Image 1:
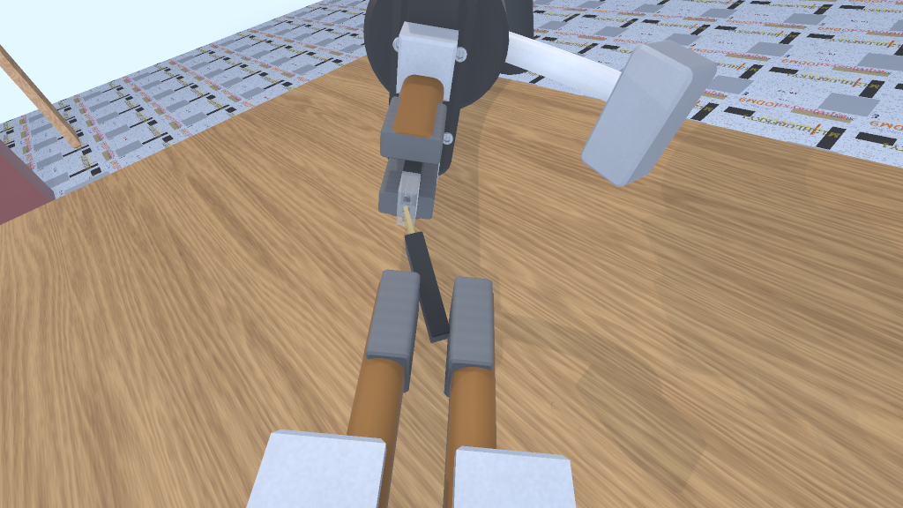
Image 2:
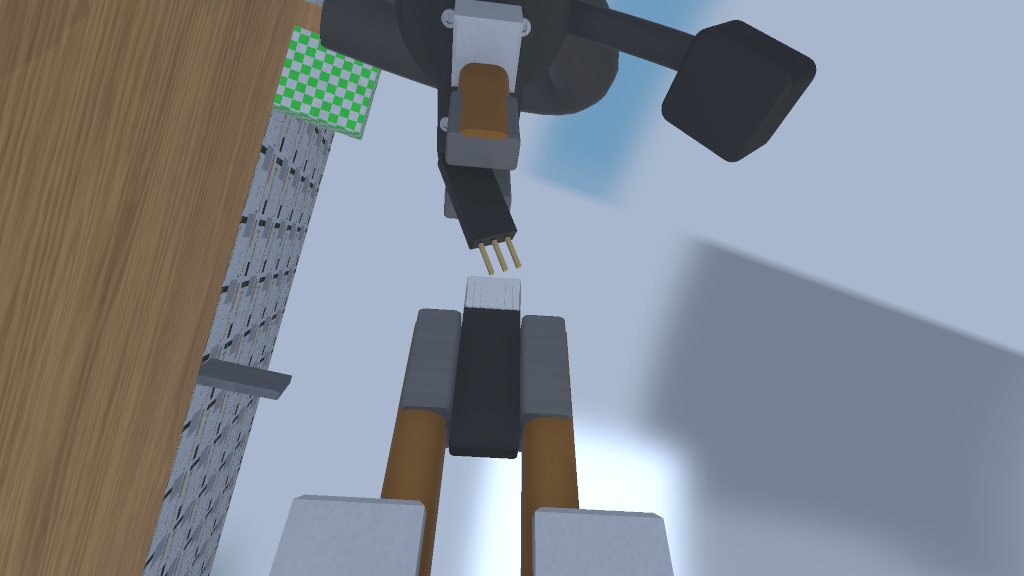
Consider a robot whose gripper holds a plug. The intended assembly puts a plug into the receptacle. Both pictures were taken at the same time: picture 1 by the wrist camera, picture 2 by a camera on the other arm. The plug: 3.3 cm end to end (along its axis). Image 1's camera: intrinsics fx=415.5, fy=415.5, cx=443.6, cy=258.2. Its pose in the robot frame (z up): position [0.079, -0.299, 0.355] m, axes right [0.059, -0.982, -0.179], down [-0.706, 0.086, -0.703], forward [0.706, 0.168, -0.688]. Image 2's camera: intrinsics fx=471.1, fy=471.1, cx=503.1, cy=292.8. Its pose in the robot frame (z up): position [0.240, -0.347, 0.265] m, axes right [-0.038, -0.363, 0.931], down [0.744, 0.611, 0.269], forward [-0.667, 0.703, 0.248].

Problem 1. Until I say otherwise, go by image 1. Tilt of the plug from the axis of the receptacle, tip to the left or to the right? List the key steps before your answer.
Tip at x=405, y=212
30 mm back along its center line: x=436, y=324
If it were straight, that would be at x=388, y=303
The difference has a component of 54.6 px to the right
At about 4.47 px/mm, that's 54.6 / 4.47 = 12.2 mm
Its tail end leans asin(12.2 / 30) = 24° that way, so its tip points to the left
So: Left
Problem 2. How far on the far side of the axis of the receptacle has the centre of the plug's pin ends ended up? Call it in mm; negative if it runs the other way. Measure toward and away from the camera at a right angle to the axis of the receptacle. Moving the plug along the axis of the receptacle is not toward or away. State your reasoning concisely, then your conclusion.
Image 1: tip at x=405, y=212, receptacle at x=406, y=210
Image 2: tip at x=505, y=270, receptacle at x=493, y=283
Let g be the gap along the axis, d the offset away from image 1's camera, and s the offset to the right in image 1
s ≈ 0.0 mm
In image 1 it looks 0.7 mm out along the axis: 0.64 g + 0.77 d = 0.7
In image 2 it looks 2.6 mm across the axis (right is positive): -1.0 d - 0.08 s = 2.6
Solving: g = 4.2 mm, d = -2.6 mm
So: -2.6
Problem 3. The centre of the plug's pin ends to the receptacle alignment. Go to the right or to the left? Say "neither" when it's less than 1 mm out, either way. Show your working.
Tip at x=405, y=212, receptacle at x=406, y=210
Gap along the axis ≈ 4.2 mm
Pushed straight in, it lands at x=407, y=202
Its miss has a component of 0.0 px to the right
Scale that way ≈ 3.75 px/mm
Offset = 0.0 / 3.75 = 0.0 mm
So: neither
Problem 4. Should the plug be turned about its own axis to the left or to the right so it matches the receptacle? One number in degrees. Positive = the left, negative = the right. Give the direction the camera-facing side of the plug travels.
-8
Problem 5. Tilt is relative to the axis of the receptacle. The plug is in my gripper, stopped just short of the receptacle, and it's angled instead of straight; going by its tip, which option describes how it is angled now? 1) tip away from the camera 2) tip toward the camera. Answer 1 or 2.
2
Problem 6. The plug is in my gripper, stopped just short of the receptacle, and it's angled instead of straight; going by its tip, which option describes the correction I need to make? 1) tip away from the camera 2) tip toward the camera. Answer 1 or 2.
1
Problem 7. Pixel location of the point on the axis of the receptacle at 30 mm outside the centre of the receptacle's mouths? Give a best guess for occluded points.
x=389, y=296
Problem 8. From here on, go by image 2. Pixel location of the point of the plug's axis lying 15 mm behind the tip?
x=484, y=216
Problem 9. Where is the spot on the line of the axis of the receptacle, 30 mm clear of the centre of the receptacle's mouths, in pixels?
x=498, y=202
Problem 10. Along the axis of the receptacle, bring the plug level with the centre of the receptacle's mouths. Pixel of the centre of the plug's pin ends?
x=505, y=283
